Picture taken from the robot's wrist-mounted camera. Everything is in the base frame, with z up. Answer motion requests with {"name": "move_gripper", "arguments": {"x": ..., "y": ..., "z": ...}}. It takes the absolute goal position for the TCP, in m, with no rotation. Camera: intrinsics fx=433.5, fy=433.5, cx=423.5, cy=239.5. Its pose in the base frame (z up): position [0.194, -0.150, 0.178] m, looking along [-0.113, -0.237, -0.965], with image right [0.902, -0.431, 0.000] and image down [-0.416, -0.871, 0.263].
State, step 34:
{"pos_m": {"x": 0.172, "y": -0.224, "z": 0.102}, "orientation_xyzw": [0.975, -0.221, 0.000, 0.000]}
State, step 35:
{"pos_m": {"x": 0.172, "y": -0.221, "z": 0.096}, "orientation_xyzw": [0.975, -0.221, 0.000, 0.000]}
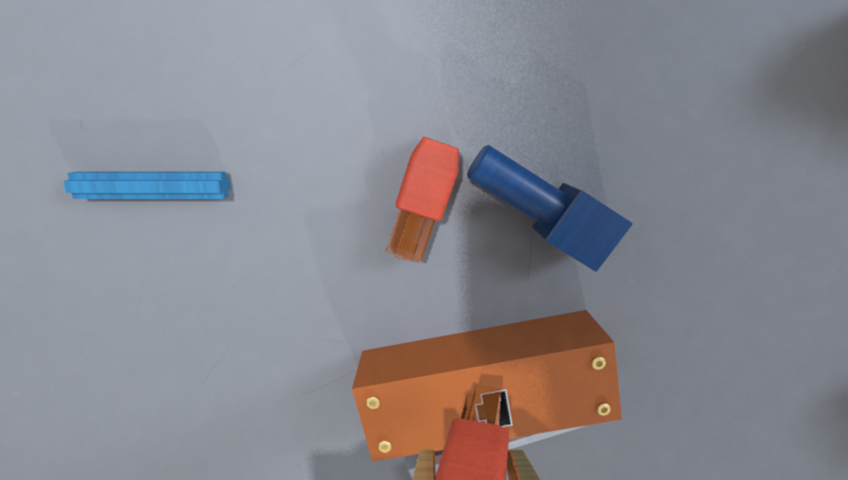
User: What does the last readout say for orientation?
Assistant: [0.975, -0.221, 0.000, 0.000]
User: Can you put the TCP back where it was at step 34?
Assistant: {"name": "move_gripper", "arguments": {"x": 0.172, "y": -0.224, "z": 0.102}}
